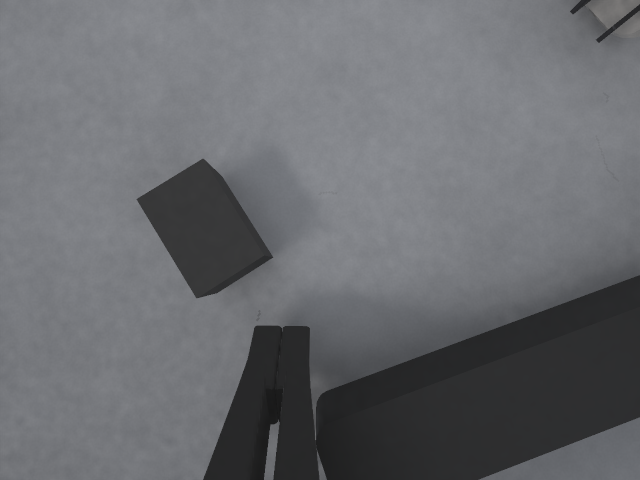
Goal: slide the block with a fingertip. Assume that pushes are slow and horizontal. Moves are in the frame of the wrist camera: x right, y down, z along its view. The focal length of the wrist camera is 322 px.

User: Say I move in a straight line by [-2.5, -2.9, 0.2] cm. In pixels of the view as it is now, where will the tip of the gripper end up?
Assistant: [206, 250]

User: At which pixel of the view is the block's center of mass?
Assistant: [210, 230]

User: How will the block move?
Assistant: It slides, and turns clockwise by about 30° (seen from above).

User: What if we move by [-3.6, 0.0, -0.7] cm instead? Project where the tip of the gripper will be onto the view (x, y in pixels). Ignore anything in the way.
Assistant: [153, 353]
